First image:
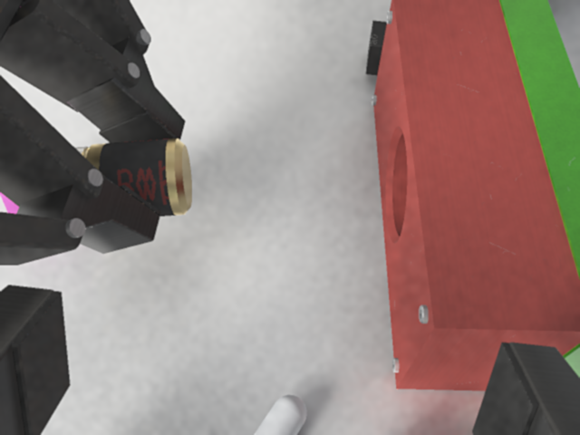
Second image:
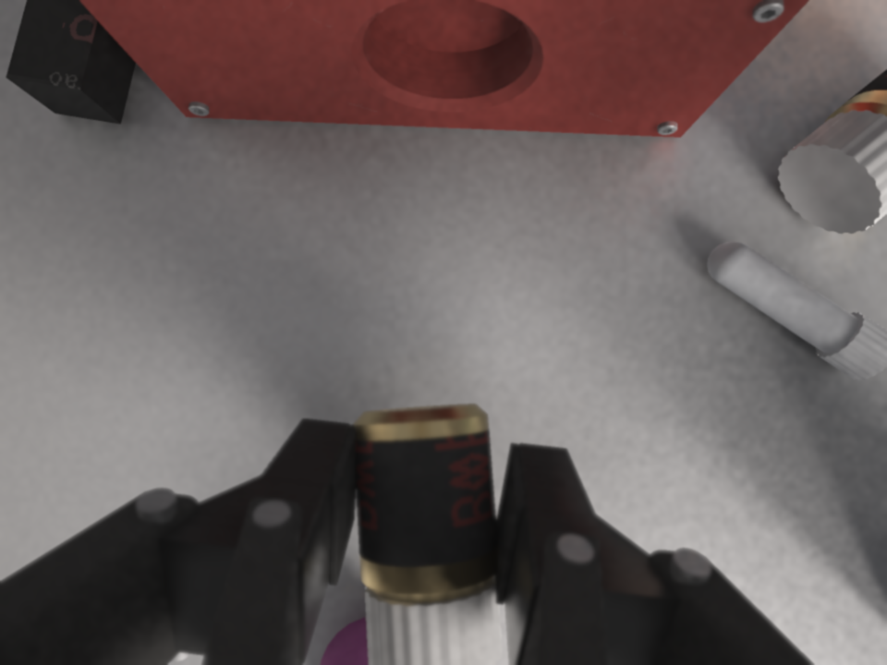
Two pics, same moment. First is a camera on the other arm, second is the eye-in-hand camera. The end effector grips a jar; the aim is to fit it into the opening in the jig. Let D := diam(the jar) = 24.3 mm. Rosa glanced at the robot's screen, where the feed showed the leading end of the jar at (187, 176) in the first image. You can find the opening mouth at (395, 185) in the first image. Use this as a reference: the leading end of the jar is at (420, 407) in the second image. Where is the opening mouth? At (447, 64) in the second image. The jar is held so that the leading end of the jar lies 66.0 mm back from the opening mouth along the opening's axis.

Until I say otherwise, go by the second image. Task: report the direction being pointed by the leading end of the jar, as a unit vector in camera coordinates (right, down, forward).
[-0.07, -0.99, 0.11]
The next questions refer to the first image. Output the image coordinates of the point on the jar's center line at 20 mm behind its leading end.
(124, 180)
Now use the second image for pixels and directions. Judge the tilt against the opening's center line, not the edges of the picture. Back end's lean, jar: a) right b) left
a
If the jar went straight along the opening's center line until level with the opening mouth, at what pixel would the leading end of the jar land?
(435, 65)
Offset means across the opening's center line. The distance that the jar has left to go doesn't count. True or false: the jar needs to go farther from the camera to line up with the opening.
False
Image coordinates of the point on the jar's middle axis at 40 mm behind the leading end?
(434, 639)
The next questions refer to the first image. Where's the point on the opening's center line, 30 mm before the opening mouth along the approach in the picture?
(300, 183)
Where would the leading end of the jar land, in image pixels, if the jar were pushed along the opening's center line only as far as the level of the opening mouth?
(394, 180)
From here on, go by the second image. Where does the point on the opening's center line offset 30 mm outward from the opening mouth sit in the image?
(441, 214)
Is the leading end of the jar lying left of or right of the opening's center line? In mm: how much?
left, 2 mm
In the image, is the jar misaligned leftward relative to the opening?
Yes
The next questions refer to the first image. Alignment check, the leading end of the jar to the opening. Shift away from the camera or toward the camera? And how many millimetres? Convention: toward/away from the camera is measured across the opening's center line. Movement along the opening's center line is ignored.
toward, 2 mm
